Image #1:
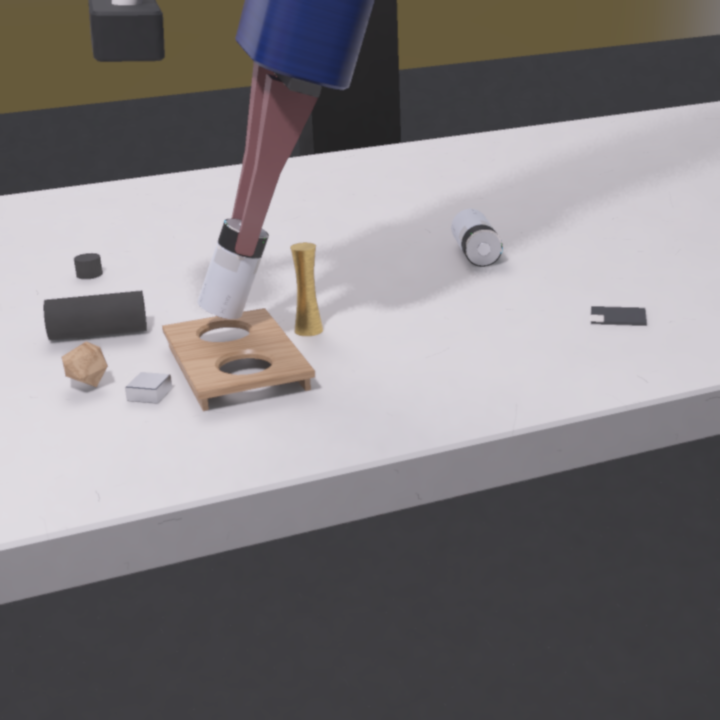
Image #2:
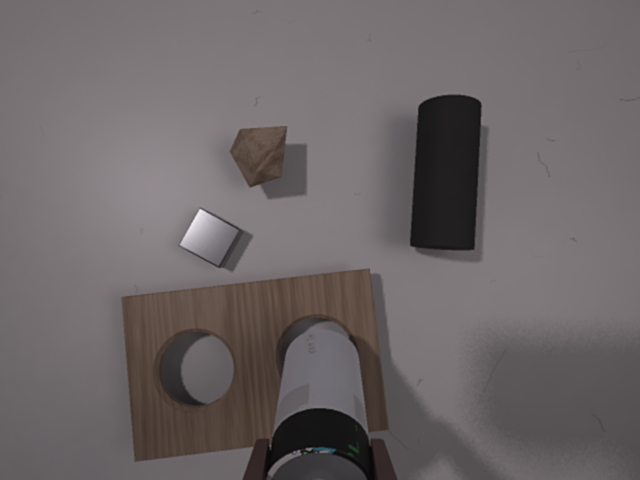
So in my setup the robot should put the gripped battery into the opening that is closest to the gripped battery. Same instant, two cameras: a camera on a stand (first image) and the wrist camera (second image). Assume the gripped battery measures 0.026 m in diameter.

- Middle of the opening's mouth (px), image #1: (224, 330)
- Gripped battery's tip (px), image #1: (219, 309)
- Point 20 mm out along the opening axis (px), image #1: (220, 297)
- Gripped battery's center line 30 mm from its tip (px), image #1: (235, 260)
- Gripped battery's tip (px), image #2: (322, 360)
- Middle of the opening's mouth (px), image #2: (316, 356)
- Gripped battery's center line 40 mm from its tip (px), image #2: (320, 456)
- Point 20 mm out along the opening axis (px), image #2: (317, 369)
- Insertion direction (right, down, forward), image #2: [-0.02, 0.07, 1.00]
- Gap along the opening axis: 13 mm
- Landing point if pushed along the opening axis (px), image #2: (321, 352)
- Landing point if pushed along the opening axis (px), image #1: (221, 329)

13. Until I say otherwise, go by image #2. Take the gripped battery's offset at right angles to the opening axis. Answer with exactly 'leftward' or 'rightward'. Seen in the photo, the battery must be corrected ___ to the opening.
leftward

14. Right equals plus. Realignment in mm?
-2 mm

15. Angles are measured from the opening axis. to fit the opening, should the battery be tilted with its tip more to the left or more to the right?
left

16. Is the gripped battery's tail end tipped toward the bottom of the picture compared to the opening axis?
Yes

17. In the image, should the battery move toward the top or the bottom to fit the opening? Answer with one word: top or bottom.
bottom

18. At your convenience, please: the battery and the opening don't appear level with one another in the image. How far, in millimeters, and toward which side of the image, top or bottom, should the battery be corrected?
Toward the bottom, 1 mm

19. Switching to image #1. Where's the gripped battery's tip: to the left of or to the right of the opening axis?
Left

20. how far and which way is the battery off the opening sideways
1 mm left
